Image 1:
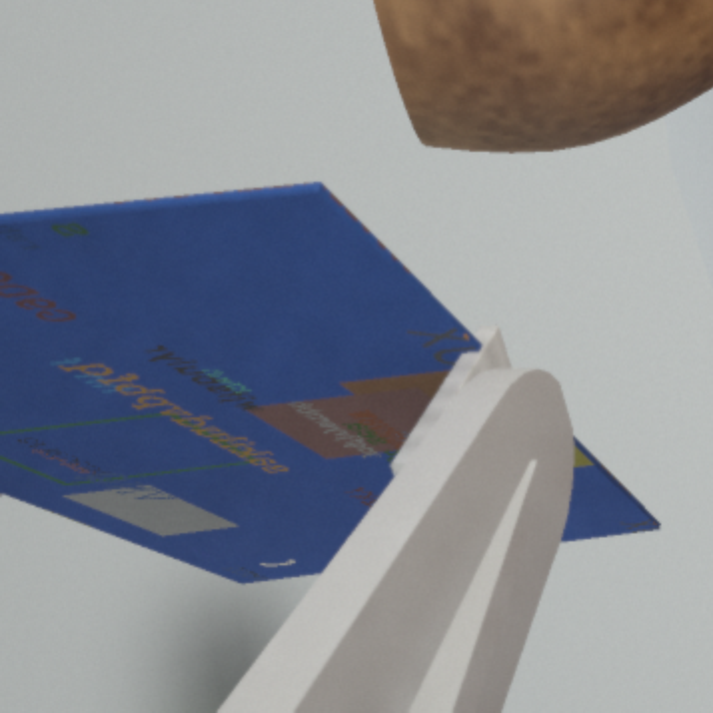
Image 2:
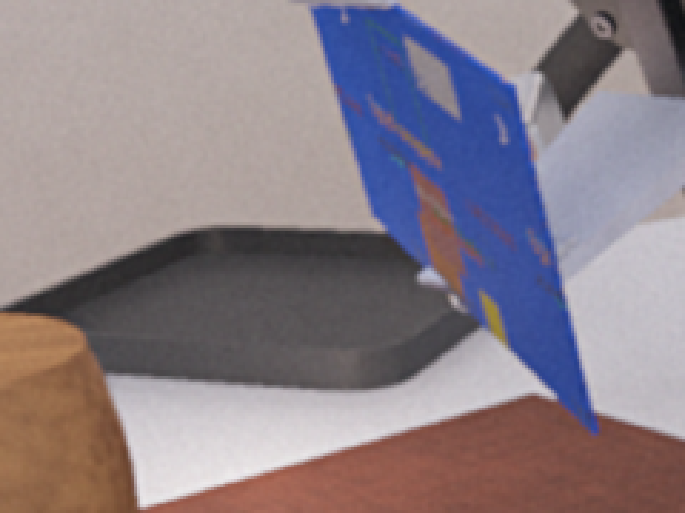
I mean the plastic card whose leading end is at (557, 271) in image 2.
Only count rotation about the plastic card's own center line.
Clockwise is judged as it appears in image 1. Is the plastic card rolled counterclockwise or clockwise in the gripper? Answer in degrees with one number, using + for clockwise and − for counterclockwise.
-7
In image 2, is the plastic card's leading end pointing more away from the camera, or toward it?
Toward
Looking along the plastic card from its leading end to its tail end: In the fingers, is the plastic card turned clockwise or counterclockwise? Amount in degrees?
7° clockwise
